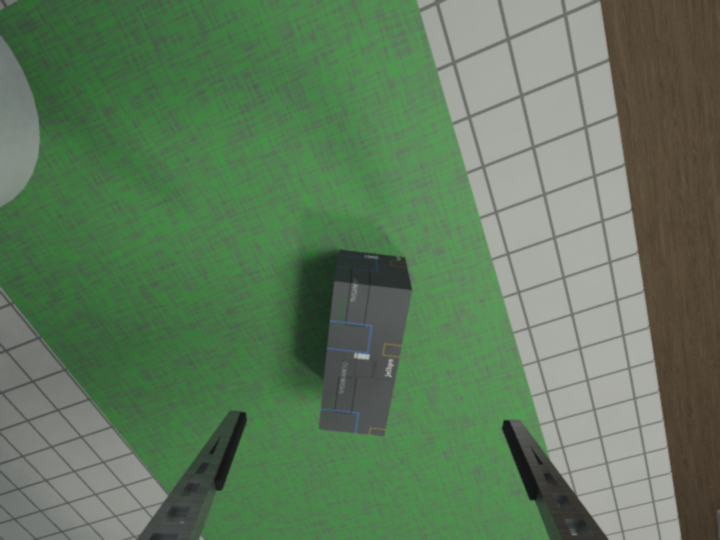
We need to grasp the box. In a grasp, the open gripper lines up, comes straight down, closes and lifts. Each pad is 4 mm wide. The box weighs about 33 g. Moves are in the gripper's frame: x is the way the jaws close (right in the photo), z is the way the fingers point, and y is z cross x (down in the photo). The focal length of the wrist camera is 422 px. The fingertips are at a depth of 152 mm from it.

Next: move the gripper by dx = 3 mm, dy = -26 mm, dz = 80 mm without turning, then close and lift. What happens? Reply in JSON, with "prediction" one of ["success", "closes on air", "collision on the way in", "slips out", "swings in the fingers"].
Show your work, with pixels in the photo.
Open fingertips: (288, 263) and (469, 268)
Their height above the table: 16 mm
Way in: clear.
The fingers overlap it by 24 mm from their tips.
They meet a corner or a slope.
That's too steep for friction to hold.
Answer: {"prediction": "slips out"}

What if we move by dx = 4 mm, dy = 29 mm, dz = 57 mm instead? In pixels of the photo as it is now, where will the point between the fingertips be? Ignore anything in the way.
(378, 381)
